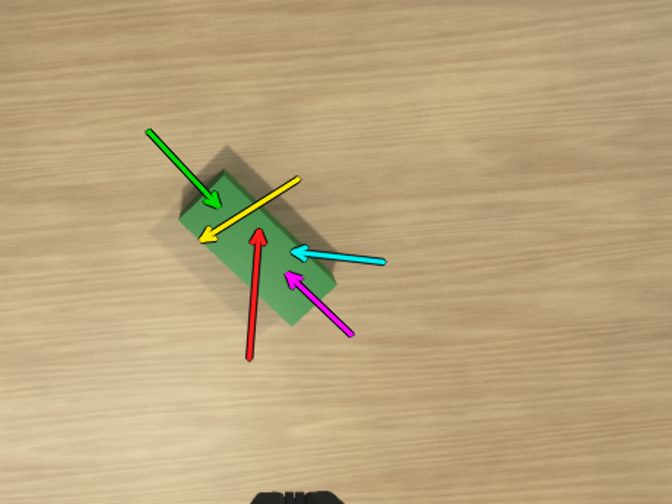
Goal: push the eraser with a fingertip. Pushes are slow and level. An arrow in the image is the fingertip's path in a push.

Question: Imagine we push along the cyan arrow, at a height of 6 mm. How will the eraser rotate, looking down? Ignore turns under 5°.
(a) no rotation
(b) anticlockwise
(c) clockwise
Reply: c
